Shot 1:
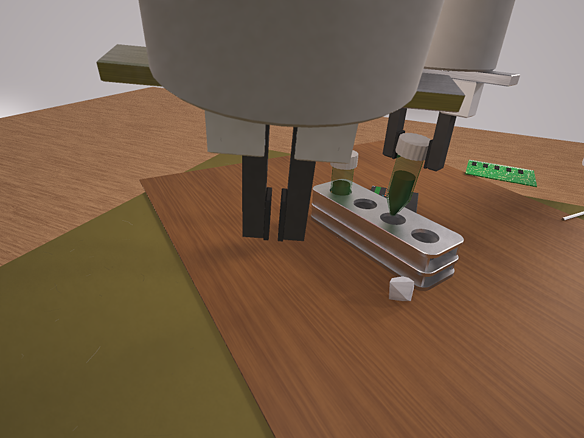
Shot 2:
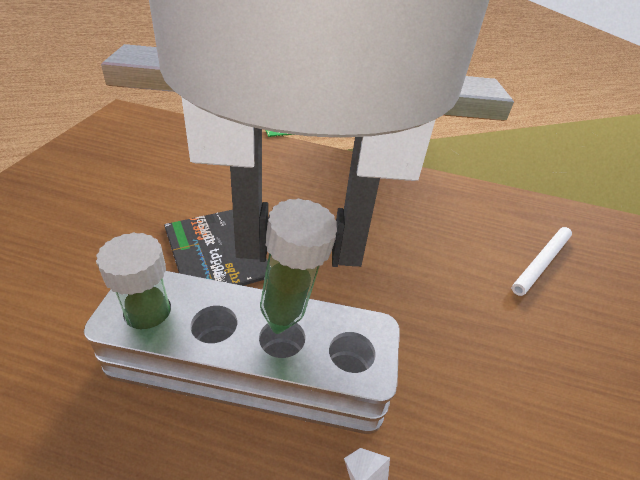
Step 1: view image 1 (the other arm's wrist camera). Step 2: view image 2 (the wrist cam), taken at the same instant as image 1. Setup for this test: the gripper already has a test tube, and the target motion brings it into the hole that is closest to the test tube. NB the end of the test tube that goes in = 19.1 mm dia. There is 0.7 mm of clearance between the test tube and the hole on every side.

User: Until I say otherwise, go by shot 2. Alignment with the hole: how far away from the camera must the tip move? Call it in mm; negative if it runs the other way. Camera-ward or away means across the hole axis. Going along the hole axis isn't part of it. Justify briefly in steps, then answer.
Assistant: Shot 2: tip at (277, 329), hole at (282, 337)
Shot 1: tip at (392, 214), hole at (392, 218)
Let g be the gap along the axis, d the offset away from shot 2's camera, and s the offset to the right in shot 2
s ≈ -2.3 mm
In shot 2 it looks 3.5 mm out along the axis: 0.56 g + 0.83 d + 0.01 s = 3.5
In shot 1 it looks 3.1 mm out along the axis: 0.89 g + 0.42 d - 0.19 s = 3.1
Solving: g = 1.5 mm, d = 3.3 mm
Answer: -3.3
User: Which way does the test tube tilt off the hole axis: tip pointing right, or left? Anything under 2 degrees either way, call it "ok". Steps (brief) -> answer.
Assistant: Tip at (277, 329)
50 mm back along its center line: (296, 252)
If it were straight, that would be at (279, 248)
The difference has a component of 16.9 px right
At about 2.76 px/mm, that's 16.9 / 2.76 = 6.1 mm
Its tail end leans asin(6.1 / 50) = 7° that way, so its tip points left
Answer: left
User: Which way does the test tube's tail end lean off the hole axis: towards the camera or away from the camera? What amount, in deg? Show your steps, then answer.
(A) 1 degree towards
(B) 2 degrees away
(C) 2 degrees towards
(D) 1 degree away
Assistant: Tip at (277, 329)
50 mm back along its center line: (296, 252)
If it were straight, that would be at (279, 248)
The difference has a component of 2.7 px towards the camera
At about 1.93 px/mm, that's 2.7 / 1.93 = 1.4 mm
Its tail end leans asin(1.4 / 50) = 2° that way, so its tip points away from the camera
Answer: C
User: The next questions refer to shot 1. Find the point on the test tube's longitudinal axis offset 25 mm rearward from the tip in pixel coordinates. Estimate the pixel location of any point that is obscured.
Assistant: (400, 188)
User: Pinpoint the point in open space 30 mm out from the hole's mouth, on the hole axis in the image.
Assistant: (399, 184)
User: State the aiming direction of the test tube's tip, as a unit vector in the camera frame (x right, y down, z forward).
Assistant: [-0.10, 0.82, 0.57]
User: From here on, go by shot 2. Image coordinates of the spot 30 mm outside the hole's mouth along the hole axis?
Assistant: (284, 293)
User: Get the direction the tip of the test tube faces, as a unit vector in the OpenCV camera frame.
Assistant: [-0.21, 0.70, 0.68]
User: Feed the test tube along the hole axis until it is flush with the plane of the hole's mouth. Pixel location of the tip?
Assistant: (277, 331)
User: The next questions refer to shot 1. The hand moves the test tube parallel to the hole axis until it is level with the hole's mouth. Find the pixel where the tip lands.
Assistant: (392, 216)
